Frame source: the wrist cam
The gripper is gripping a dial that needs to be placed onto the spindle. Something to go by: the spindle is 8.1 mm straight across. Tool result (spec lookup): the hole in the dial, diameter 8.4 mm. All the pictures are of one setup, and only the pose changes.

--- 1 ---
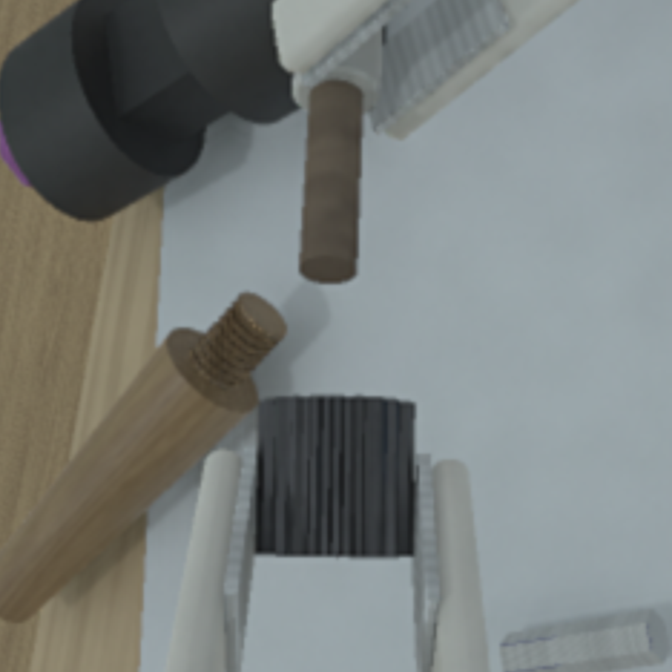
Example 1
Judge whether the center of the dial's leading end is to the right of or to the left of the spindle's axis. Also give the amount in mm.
2.0 mm right
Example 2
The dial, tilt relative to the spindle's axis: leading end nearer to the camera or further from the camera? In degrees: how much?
16° nearer
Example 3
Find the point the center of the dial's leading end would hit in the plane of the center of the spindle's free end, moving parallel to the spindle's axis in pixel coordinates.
(342, 280)

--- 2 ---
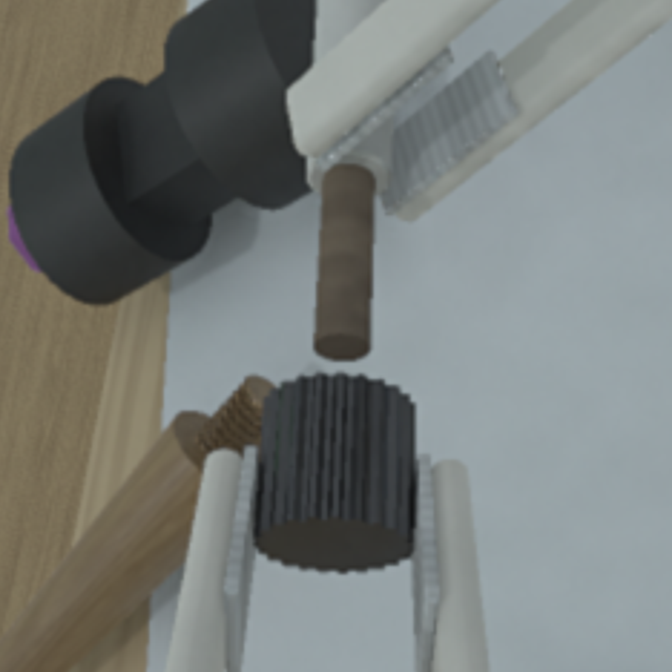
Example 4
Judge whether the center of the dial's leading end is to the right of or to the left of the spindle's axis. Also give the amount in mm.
0.0 mm
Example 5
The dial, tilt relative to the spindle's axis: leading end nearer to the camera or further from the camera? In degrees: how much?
0°
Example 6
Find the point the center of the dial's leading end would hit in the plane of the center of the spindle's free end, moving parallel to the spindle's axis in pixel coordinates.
(342, 348)

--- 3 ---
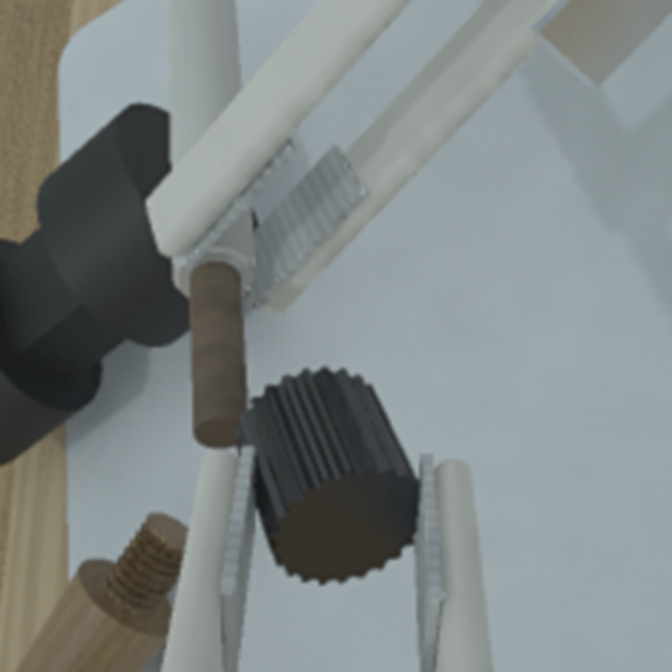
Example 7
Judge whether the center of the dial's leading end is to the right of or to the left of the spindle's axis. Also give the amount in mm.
12.0 mm right
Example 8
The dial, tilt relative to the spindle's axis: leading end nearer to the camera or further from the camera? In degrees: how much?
12° further
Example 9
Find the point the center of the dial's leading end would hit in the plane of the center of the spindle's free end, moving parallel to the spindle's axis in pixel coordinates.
(306, 406)

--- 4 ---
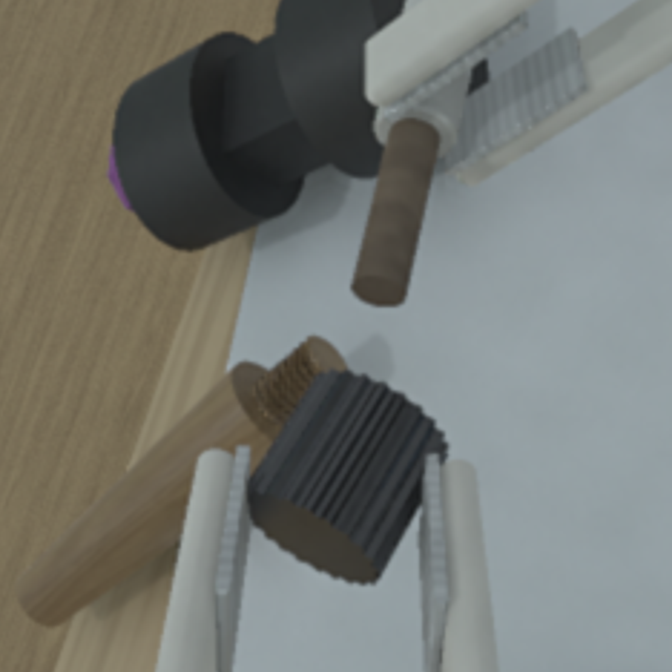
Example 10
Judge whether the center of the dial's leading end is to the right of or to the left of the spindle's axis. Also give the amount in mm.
4.0 mm right
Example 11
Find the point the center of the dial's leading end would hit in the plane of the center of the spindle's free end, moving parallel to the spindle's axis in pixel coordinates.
(405, 300)

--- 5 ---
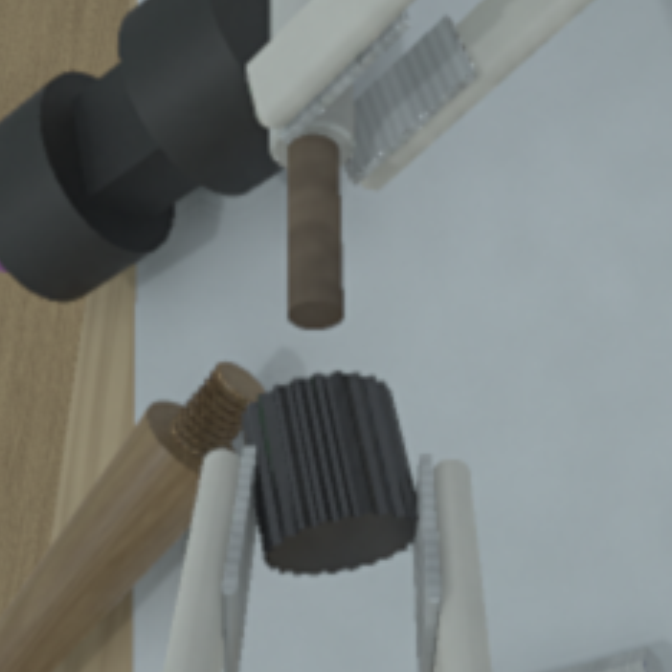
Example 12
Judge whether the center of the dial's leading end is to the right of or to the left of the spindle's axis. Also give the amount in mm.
0.1 mm left
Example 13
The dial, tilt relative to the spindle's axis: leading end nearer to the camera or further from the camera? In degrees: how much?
0°
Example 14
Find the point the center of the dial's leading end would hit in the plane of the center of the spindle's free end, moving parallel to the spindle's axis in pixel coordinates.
(315, 321)

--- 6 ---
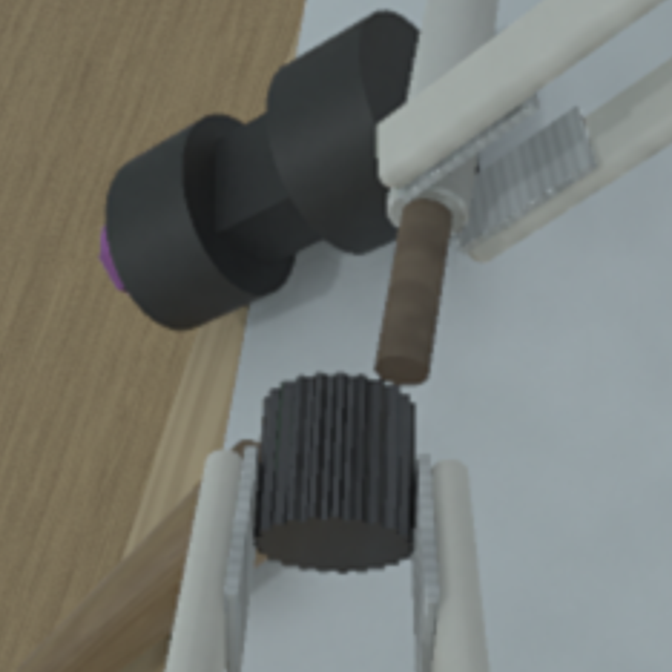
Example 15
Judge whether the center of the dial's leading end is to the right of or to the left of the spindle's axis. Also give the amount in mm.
7.5 mm left
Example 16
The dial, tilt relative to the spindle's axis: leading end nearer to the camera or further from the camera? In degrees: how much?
3° nearer
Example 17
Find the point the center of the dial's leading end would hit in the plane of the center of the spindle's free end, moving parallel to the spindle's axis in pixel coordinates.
(352, 342)

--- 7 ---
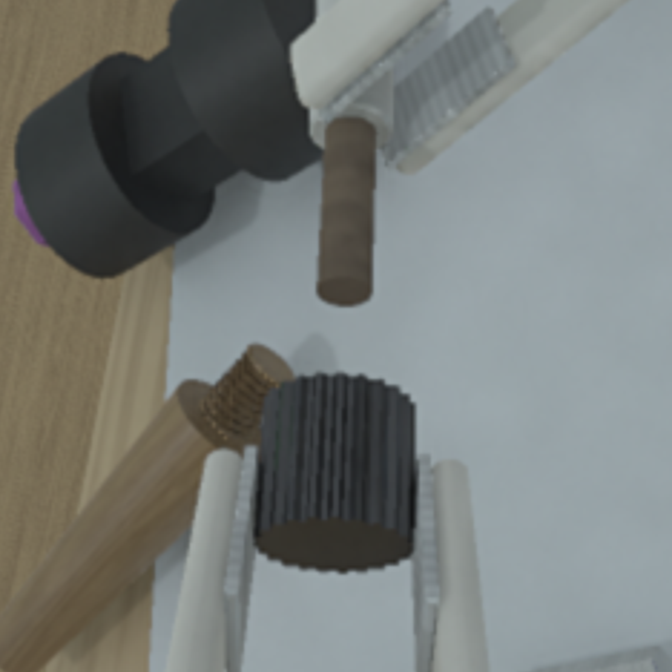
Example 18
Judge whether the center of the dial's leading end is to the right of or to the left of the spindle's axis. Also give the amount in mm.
0.0 mm
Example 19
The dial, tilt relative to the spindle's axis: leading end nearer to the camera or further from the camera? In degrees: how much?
0°
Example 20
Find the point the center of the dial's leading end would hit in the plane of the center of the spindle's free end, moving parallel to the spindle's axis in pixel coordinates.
(344, 292)

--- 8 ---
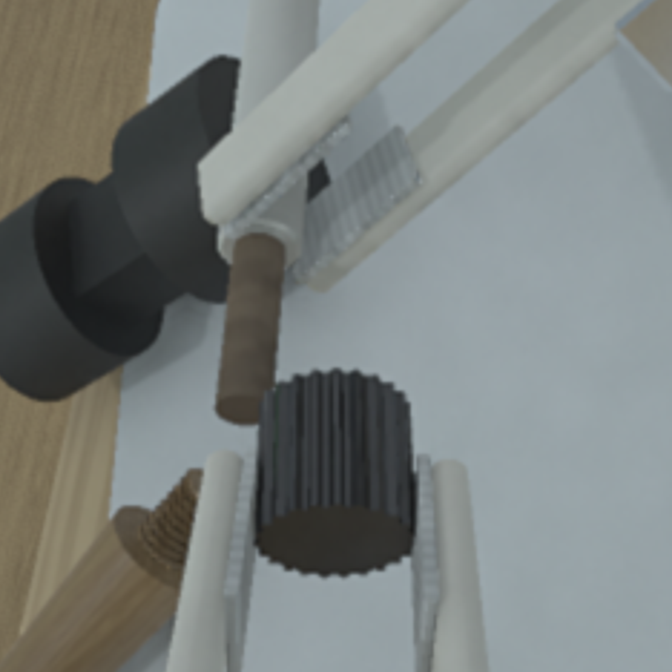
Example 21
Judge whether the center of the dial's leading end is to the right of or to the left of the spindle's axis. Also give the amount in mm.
12.4 mm right
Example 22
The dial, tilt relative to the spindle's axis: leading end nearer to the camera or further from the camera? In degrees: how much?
0°
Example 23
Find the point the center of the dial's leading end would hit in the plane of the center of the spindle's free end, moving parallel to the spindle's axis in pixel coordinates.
(335, 402)
